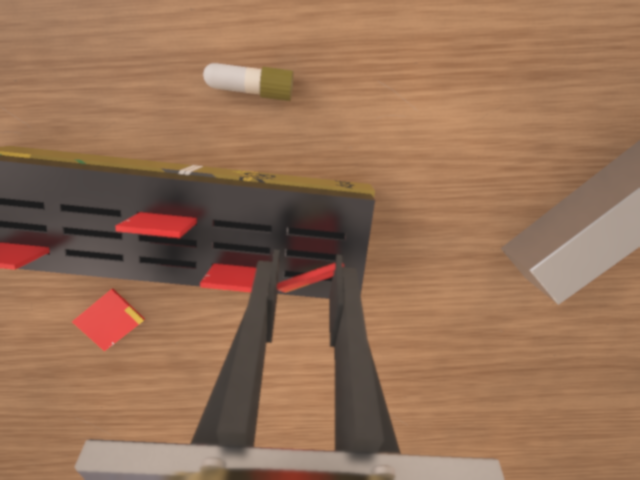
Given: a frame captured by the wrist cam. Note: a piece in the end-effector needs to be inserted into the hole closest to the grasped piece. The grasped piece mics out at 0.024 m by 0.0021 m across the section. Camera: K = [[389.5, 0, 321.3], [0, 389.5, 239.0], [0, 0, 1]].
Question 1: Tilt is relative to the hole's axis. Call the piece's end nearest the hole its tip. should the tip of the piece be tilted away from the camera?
no
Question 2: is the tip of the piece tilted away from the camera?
yes
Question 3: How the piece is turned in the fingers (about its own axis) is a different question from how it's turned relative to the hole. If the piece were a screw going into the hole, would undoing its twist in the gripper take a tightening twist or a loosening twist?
It would take a tightening twist of 23 degrees.
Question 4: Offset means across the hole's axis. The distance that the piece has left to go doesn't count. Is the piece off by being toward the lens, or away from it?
Toward the lens, 2 mm.
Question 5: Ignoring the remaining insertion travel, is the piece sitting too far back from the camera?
No.
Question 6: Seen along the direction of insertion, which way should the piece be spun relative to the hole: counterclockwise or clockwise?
It should be spun clockwise.
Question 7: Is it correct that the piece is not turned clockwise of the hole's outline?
Yes
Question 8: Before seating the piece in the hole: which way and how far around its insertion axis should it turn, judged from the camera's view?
clockwise 25°
